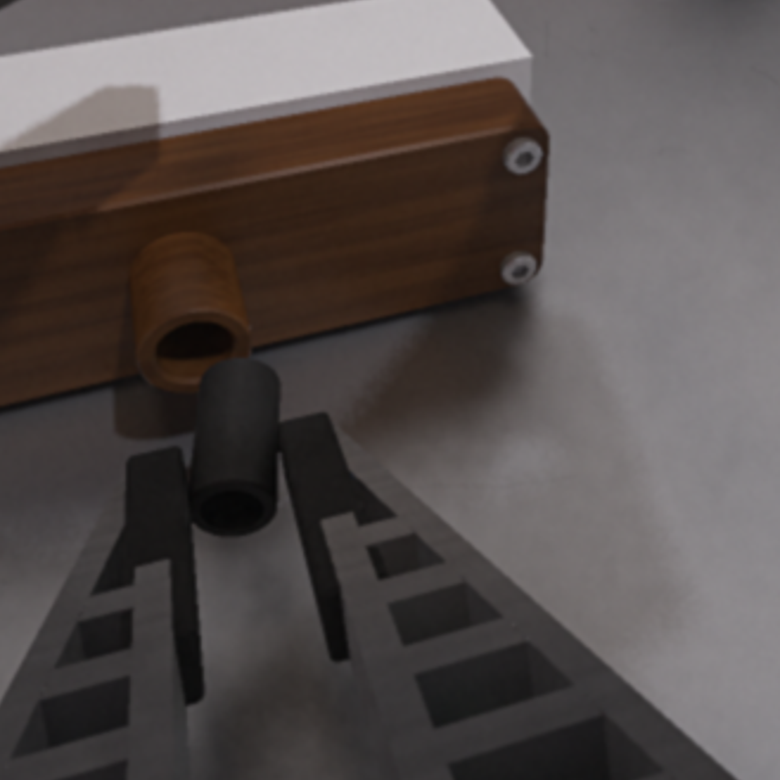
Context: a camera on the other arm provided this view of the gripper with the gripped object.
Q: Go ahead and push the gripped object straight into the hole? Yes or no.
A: No. Swing the gripped object's back end 11.4 deg right, pivoting on its tip. Move the gripped object 0.51 cm left and 0.44 cm farther from the camera. Then guide it straight in.
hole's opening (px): (195,353)
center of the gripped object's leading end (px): (240,386)
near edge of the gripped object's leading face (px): (235,358)
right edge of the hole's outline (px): (234,344)
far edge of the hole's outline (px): (200,379)
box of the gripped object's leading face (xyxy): [199, 357, 280, 413]
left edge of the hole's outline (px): (156,362)
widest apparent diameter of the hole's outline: 80 px
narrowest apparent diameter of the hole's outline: 55 px
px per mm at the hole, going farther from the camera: 5.0

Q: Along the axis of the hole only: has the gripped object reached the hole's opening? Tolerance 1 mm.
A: no
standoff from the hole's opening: 1.22 cm
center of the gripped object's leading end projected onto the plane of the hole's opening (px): (227,322)
